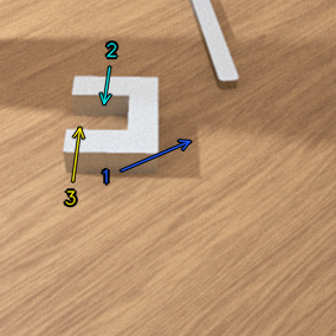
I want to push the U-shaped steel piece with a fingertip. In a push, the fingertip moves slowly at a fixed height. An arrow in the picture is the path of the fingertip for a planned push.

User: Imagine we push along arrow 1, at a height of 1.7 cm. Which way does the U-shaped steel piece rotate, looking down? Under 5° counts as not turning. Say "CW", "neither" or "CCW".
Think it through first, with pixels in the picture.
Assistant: The push goes from (121, 170) to (189, 141).
In the picture, it goes mostly right.
The center of mass is at (120, 122). Projected to the push's height, it's at (120, 117).
The push's line passes below the center of mass.
Pushing right, below the center of mass, turns it counterclockwise.
Answer: CCW
